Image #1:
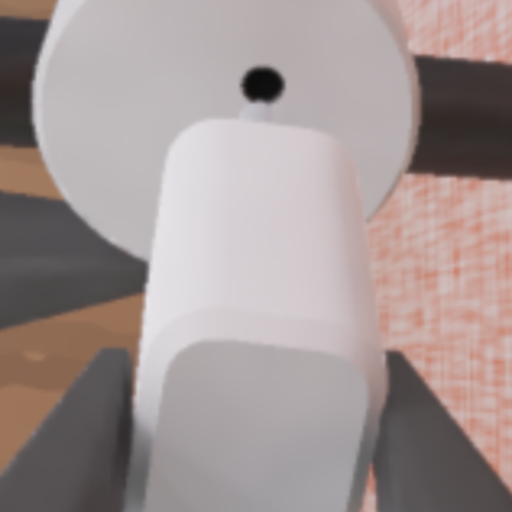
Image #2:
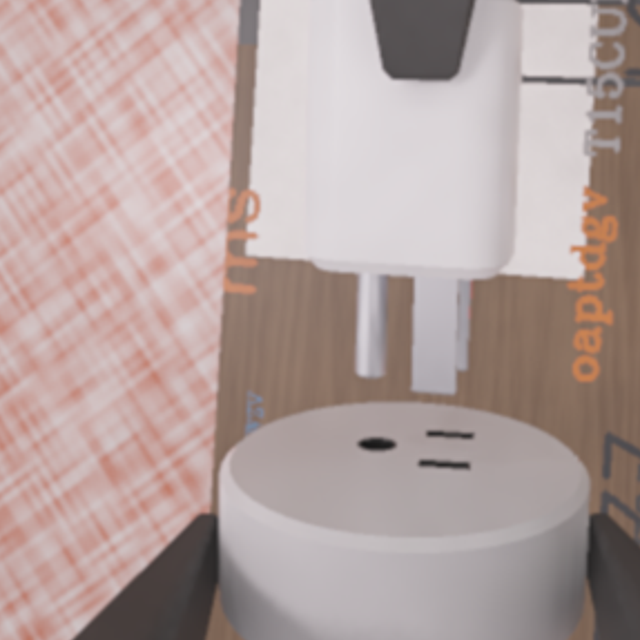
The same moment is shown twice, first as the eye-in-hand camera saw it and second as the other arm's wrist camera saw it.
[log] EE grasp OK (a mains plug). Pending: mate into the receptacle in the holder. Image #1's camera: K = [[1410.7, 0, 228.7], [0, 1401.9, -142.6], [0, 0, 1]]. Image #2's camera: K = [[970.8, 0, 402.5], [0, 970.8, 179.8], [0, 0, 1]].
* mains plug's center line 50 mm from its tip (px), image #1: [252, 404]
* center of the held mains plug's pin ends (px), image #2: [408, 377]
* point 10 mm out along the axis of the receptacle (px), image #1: [260, 158]
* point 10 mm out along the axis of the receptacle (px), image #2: [416, 384]

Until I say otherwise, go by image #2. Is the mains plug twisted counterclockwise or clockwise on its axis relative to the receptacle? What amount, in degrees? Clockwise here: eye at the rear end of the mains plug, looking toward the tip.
clockwise, 5°

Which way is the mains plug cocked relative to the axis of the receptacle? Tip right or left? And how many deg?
0°
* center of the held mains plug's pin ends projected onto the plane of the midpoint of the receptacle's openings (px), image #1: [251, 115]
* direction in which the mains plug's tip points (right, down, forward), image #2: [-0.03, 1.00, 0.09]

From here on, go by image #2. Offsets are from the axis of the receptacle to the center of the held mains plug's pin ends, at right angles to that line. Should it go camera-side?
No.

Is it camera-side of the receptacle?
Yes.
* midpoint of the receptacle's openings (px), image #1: [260, 123]
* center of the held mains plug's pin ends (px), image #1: [250, 155]

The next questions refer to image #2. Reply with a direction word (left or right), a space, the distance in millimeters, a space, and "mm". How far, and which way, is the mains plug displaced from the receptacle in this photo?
left 1.3 mm
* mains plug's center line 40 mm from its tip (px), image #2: [415, 116]
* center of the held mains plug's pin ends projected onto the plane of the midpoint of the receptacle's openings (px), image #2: [406, 449]
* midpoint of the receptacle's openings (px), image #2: [414, 446]
